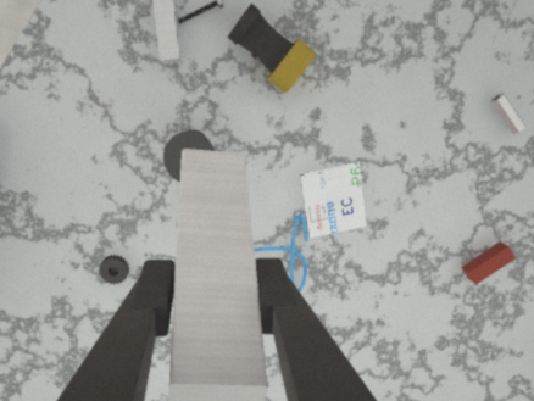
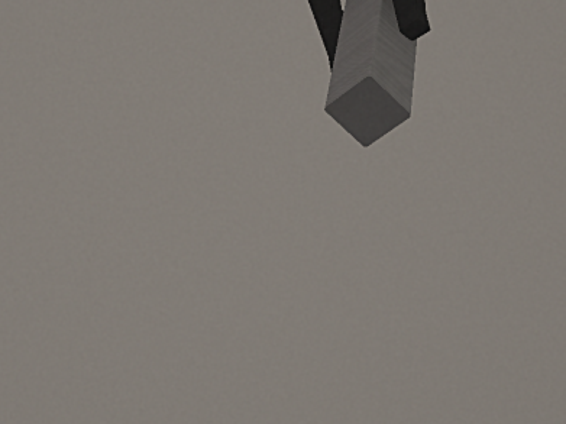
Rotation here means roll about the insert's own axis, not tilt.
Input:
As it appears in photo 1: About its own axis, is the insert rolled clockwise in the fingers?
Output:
Yes
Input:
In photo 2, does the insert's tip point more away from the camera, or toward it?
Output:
Toward
